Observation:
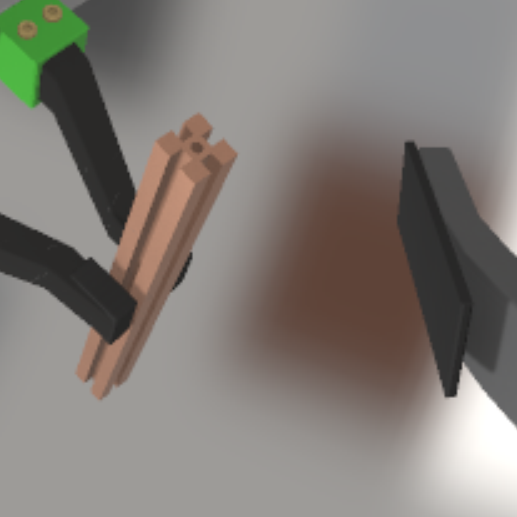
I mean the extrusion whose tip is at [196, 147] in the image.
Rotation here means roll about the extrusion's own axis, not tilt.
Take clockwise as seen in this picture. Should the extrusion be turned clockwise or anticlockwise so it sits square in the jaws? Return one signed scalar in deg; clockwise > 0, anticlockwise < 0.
-4
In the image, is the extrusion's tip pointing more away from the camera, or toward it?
Toward
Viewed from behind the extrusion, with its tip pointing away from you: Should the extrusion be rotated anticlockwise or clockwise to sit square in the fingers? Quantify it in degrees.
4° clockwise
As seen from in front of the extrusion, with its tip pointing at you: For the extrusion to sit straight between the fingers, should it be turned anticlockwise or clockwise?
Anticlockwise
